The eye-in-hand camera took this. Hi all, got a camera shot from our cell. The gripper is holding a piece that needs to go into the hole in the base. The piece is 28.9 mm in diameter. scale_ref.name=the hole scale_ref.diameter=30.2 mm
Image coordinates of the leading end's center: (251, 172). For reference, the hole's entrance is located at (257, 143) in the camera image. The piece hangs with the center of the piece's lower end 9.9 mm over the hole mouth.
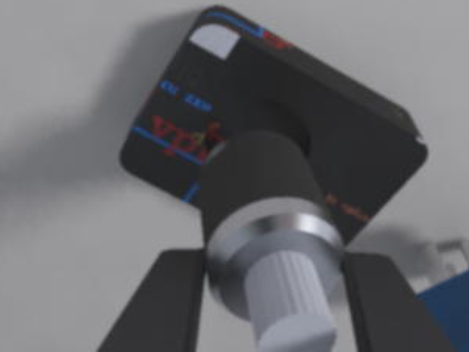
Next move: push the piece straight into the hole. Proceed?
Not yet. Swing the piece's tail end 12 deg left, pivoting on its leading end. Shift the piece 1.4 mm right and 1.3 mm toward the camera. Then guide it straight in.
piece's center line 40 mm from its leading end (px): (294, 332)
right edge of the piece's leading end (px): (297, 168)
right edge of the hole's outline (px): (310, 146)
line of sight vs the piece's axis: 43 deg
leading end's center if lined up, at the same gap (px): (256, 169)
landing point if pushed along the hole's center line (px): (252, 147)
